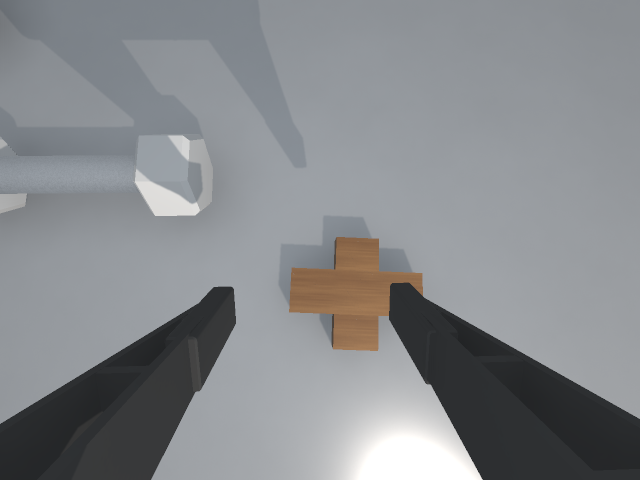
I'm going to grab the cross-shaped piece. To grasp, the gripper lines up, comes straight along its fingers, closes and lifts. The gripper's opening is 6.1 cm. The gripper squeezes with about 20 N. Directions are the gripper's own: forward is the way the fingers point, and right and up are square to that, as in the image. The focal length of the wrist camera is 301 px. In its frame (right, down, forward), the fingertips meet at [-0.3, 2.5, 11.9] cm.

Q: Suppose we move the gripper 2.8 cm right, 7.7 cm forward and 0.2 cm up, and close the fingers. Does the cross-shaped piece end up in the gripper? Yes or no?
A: No

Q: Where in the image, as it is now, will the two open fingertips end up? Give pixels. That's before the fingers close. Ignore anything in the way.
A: [308, 253] and [402, 251]

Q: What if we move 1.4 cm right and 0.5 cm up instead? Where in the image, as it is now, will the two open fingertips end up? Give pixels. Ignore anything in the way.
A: [270, 292] and [425, 289]

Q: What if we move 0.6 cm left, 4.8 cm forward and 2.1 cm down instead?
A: [248, 305] and [356, 303]

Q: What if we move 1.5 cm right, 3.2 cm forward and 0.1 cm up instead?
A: [280, 277] and [402, 274]

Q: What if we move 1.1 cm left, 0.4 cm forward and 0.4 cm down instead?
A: [212, 312] and [360, 308]

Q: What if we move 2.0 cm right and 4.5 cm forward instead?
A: [293, 271] and [404, 268]

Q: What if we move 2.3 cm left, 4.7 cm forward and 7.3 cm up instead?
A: [202, 132] and [324, 131]

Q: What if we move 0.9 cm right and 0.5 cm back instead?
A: [255, 310] and [414, 306]

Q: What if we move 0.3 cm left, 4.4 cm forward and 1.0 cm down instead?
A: [251, 290] and [363, 288]
